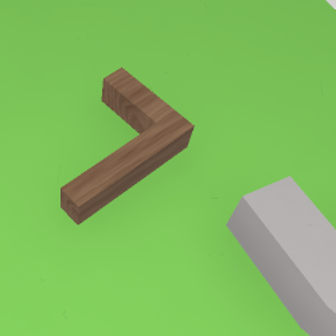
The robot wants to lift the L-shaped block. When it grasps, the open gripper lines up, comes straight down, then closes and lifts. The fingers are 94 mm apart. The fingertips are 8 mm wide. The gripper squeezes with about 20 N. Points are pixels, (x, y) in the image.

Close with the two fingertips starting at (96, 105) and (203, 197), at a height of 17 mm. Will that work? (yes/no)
yes
